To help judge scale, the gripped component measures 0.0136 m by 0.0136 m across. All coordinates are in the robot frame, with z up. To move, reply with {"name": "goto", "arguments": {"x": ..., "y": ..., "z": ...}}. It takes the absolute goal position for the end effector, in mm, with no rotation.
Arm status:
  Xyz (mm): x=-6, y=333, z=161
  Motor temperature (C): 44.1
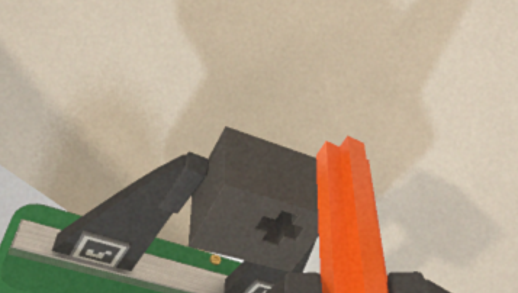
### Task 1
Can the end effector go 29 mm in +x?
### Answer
{"name": "goto", "arguments": {"x": 23, "y": 333, "z": 161}}
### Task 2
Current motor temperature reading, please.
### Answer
44.1 C
